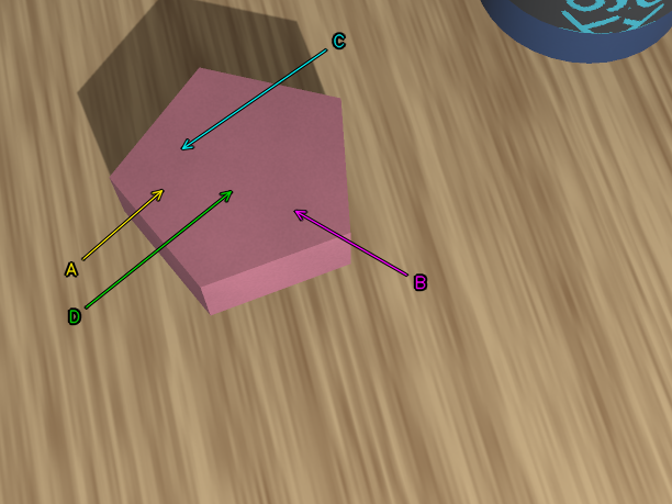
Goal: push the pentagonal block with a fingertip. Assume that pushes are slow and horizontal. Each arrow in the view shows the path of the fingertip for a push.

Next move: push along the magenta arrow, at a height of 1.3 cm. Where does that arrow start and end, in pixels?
From [406, 275] to [295, 211]

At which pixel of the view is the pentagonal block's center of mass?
[244, 187]

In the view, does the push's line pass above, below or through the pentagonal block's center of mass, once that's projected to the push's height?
Through it

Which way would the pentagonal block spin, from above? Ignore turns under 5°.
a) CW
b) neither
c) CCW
b
